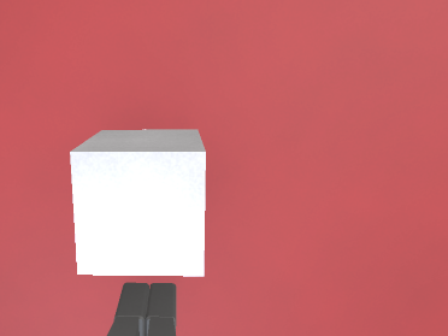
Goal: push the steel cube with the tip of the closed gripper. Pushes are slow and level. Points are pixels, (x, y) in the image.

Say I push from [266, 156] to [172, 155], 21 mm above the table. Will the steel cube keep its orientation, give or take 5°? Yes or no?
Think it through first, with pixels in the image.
In the image, it goes mostly left.
The center of mass is at [145, 192]. Projected to the push's height, it's at [143, 199].
The push's line passes above the center of mass.
Pushing left, above the center of mass, turns it counterclockwise.
Answer: No
